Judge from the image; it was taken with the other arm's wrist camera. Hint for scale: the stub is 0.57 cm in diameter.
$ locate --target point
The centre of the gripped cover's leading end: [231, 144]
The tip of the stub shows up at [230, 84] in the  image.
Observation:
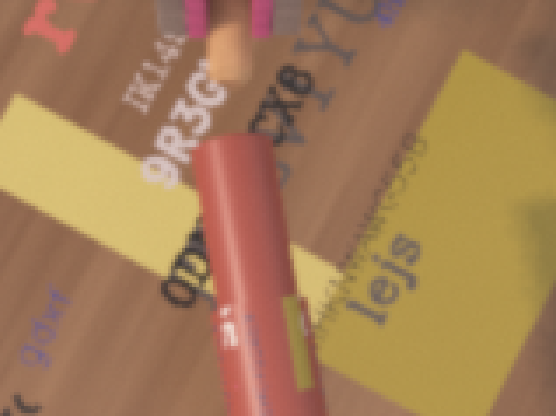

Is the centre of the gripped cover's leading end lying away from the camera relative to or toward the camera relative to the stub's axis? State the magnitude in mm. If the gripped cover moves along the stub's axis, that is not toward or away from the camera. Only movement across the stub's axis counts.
away, 4 mm

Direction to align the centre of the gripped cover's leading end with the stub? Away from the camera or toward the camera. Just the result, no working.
toward

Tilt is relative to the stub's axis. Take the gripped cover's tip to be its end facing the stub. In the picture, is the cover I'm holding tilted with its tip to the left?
Yes

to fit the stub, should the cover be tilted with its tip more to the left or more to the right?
right
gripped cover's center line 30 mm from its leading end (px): [270, 373]
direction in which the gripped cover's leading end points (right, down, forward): [-0.17, -0.98, 0.09]
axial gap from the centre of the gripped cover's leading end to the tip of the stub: 7 mm
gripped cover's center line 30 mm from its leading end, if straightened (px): [232, 376]
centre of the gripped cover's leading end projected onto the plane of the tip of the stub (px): [230, 94]
